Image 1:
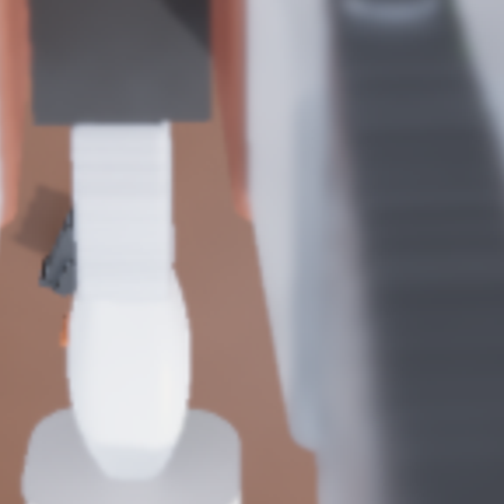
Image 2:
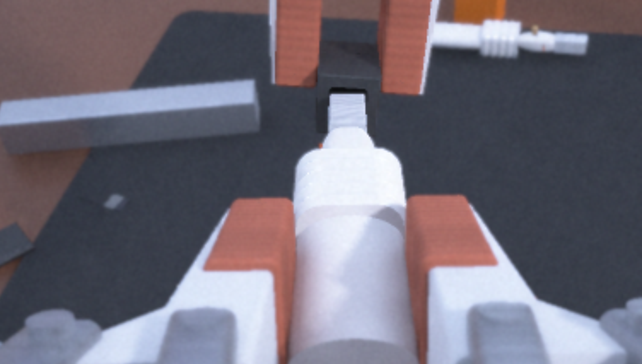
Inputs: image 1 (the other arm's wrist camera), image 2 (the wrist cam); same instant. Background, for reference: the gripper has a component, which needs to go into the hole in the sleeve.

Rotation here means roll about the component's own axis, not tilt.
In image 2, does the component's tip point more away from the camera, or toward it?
Away
